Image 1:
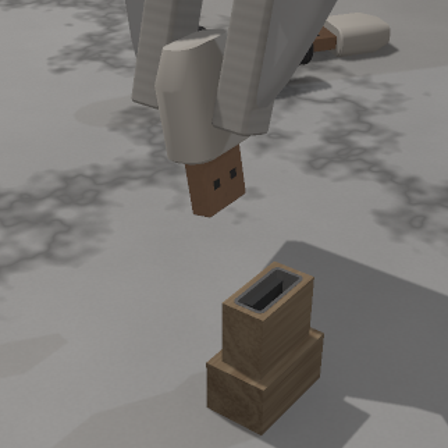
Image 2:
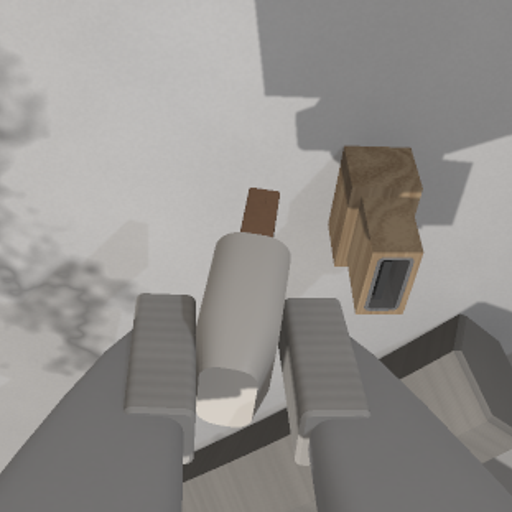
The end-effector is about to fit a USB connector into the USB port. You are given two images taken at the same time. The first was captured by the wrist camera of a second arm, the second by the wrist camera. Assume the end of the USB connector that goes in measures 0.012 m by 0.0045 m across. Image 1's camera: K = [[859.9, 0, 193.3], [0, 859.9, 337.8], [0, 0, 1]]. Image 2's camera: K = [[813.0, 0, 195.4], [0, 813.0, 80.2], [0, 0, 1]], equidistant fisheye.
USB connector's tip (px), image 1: [219, 204]
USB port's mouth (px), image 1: [269, 289]
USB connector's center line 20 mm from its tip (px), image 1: [204, 105]
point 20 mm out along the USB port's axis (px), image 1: [273, 187]
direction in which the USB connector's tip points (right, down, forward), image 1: [0.16, 0.83, 0.53]
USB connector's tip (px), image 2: [261, 217]
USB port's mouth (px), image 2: [388, 284]
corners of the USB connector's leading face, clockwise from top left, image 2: [249, 185], [280, 190], [272, 247], [242, 243]
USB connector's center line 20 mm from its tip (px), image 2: [241, 323]
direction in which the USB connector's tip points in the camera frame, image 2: [0.19, -0.56, 0.80]
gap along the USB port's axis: 0.001 m
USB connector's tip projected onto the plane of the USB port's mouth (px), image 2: [260, 210]
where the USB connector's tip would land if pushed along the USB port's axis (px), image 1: [219, 210]
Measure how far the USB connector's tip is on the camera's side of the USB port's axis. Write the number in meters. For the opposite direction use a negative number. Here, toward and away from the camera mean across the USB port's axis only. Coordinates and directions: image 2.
0.022
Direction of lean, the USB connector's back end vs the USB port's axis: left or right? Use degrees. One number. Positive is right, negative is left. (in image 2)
-10
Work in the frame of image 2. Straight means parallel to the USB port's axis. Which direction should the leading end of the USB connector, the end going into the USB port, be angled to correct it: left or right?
left
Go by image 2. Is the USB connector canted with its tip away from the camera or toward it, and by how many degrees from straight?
Tip away from the camera, 2°
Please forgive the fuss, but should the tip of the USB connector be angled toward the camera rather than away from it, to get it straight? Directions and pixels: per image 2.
Yes
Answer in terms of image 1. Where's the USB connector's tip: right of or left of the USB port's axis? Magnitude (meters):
0.009 m left
